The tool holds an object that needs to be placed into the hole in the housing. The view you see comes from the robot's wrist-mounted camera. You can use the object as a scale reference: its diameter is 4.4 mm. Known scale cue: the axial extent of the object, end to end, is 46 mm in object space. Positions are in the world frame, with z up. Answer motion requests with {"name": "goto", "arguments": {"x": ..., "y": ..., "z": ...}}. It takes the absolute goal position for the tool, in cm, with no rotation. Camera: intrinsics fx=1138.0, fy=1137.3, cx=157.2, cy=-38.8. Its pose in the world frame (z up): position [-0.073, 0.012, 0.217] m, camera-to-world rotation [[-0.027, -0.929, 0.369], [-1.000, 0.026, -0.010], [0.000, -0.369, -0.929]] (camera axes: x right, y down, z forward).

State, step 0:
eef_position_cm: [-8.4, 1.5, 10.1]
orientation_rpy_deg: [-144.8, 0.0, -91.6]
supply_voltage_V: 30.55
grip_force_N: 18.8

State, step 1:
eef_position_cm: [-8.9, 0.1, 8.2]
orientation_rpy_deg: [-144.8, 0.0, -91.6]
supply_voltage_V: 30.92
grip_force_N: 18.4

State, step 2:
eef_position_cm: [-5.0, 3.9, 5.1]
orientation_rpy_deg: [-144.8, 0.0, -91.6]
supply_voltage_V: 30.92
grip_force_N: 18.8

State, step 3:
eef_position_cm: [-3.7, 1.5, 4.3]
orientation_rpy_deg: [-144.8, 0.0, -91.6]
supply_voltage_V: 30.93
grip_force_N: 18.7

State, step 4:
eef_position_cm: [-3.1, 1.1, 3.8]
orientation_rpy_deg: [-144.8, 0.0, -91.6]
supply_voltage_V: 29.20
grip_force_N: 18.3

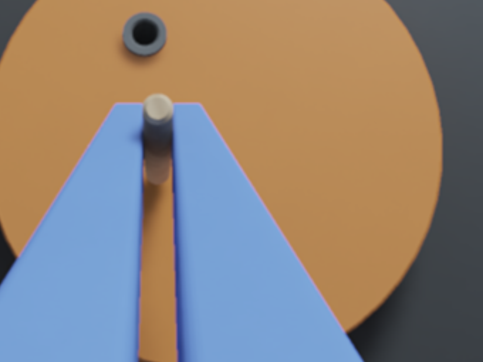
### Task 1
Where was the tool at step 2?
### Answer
[-5.0, 3.9, 5.1]
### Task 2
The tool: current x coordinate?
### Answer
-3.1 cm
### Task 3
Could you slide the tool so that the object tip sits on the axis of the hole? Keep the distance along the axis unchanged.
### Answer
{"name": "goto", "arguments": {"x": -0.5, "y": 1.3, "z": 3.8}}
